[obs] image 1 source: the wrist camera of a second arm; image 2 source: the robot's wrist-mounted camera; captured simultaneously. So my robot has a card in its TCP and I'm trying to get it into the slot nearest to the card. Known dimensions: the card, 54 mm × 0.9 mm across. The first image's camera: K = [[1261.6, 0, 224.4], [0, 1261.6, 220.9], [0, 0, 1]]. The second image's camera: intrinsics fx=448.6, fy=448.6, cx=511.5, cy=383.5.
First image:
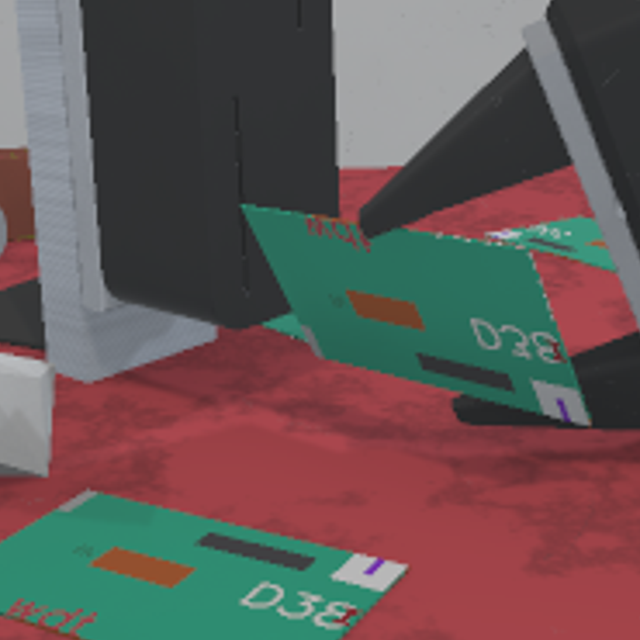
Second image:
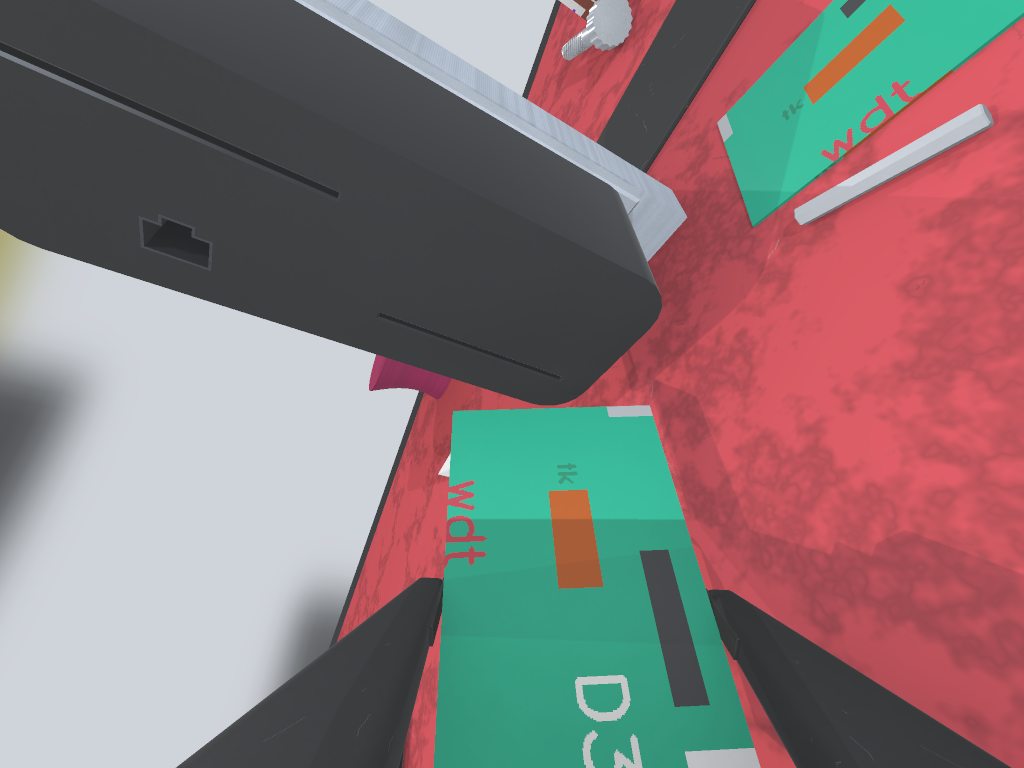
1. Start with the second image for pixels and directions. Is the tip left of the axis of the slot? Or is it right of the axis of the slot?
right
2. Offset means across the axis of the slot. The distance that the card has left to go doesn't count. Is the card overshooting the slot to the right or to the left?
right
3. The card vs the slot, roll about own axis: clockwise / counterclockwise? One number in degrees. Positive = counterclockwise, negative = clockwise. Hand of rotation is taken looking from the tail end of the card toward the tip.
+28.6
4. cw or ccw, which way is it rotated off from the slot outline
ccw
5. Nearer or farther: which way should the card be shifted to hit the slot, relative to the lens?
Nearer
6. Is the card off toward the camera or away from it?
away
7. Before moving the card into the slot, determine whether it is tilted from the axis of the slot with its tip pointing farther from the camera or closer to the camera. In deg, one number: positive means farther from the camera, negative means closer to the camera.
0.0
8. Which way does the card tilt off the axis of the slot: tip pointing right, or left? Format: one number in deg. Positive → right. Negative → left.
0.0
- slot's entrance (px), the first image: [242, 196]
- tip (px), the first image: [279, 283]
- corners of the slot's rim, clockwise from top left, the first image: [235, 101], [239, 100], [249, 288], [246, 290]
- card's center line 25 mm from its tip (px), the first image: [350, 297]
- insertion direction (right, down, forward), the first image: [-0.69, -0.11, 0.71]
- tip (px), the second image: [551, 408]
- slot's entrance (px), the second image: [477, 350]
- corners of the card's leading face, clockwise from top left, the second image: [458, 410], [644, 404], [643, 406], [458, 412]
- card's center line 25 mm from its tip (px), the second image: [562, 491]
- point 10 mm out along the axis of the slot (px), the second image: [477, 377]
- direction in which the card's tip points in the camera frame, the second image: [-0.04, -0.76, 0.65]
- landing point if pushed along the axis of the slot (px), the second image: [547, 374]
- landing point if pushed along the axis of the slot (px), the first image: [247, 276]
